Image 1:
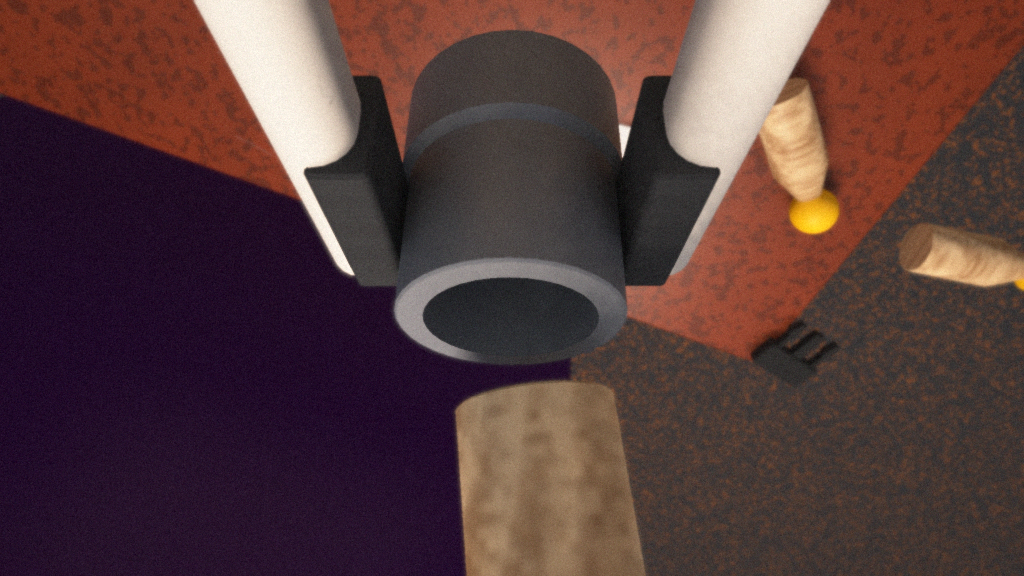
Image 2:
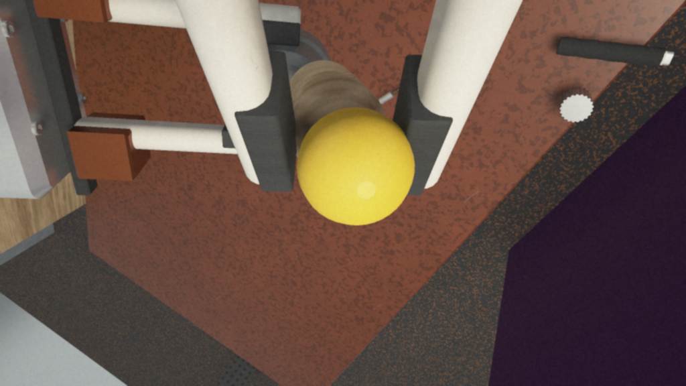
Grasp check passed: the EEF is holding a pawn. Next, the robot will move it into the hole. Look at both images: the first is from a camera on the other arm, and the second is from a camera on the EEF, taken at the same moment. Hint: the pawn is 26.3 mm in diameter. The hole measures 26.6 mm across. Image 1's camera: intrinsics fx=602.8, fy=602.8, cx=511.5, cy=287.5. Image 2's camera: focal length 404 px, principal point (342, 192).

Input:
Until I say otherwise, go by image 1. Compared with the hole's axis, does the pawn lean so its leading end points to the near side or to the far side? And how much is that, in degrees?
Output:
Near side, 5 deg

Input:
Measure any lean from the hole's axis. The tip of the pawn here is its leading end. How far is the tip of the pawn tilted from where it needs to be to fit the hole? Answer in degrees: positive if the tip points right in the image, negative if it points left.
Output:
-7°

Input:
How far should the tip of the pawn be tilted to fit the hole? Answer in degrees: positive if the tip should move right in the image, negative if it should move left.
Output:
+7°

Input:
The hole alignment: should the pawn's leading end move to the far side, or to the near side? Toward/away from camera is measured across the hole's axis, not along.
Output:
Near side
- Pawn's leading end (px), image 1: (534, 402)
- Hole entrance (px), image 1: (510, 321)
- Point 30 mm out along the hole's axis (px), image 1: (508, 533)
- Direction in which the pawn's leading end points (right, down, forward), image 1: [-0.10, -0.91, 0.41]
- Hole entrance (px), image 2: (283, 99)
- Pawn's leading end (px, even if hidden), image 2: (323, 98)
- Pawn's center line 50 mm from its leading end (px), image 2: (342, 139)
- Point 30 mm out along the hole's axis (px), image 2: (274, 129)
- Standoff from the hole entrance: 0.008 m
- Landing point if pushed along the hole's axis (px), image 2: (323, 92)
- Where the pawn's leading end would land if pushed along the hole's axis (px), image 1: (533, 359)

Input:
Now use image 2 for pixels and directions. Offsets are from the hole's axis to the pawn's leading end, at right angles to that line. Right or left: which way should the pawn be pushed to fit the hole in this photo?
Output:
It should be pushed to the left.
